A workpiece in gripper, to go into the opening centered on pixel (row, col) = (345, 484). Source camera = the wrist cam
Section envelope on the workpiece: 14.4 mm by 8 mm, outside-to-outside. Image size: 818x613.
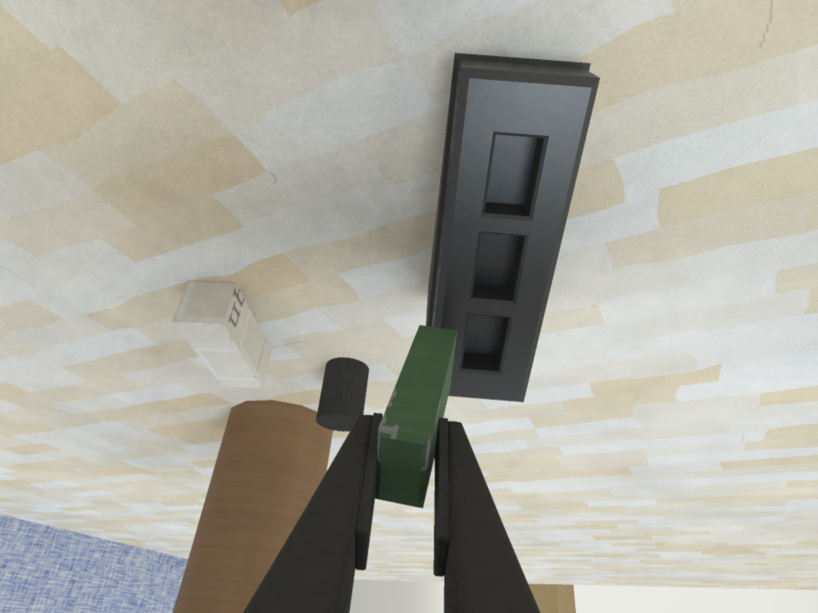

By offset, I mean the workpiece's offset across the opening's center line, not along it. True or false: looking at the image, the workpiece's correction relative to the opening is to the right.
True
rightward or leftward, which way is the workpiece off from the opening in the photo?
leftward
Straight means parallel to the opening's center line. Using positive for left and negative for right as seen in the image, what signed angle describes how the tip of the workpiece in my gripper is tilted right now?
-8°
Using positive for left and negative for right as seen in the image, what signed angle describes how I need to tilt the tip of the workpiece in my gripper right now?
8°
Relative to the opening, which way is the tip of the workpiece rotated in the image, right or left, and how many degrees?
Right, 8 degrees
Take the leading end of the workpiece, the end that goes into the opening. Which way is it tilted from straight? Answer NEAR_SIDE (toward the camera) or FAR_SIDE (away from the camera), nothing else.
FAR_SIDE
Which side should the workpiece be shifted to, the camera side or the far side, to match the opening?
The far side, 2.8 mm.
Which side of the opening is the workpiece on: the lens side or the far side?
the lens side
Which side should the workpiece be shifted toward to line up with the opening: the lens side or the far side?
the far side
